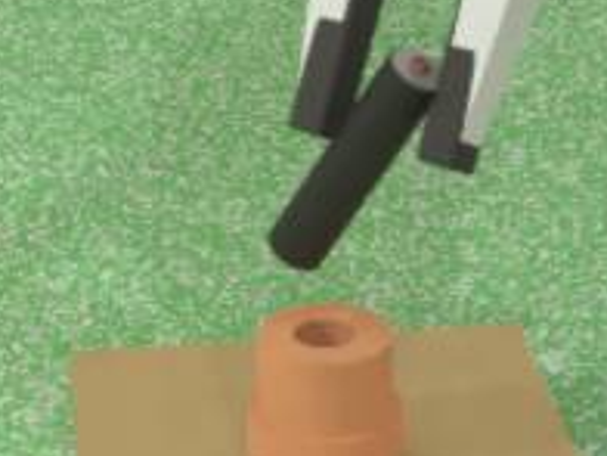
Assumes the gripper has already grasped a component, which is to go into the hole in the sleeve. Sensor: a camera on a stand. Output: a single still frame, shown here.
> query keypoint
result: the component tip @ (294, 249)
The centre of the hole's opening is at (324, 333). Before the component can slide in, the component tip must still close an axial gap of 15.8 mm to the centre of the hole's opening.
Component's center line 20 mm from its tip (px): (348, 170)
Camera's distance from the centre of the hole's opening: 42.2 cm
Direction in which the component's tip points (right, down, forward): [-0.44, 0.66, 0.61]
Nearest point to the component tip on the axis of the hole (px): (324, 250)
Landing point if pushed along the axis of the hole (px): (295, 332)
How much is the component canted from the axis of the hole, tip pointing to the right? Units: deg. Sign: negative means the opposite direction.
-27
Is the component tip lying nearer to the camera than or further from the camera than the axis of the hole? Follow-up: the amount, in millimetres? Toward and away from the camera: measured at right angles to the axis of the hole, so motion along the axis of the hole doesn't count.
Further, 0.4 mm
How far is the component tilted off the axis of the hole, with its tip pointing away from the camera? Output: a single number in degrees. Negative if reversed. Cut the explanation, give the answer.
18
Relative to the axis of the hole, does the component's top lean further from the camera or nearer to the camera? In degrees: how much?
Nearer, 18°
